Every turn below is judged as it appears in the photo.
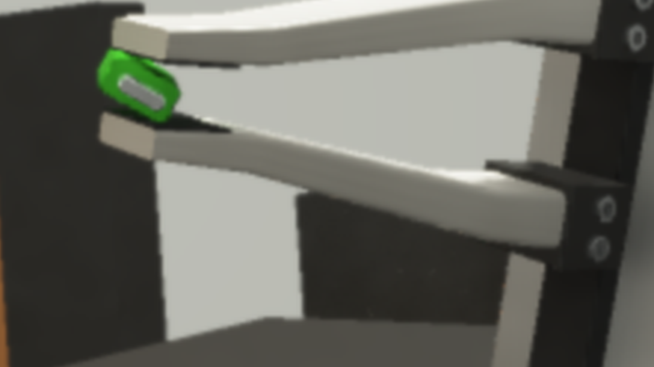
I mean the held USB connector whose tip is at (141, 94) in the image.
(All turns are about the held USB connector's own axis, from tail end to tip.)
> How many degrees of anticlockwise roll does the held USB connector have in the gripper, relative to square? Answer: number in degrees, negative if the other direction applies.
-23
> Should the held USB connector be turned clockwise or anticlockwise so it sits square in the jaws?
Anticlockwise
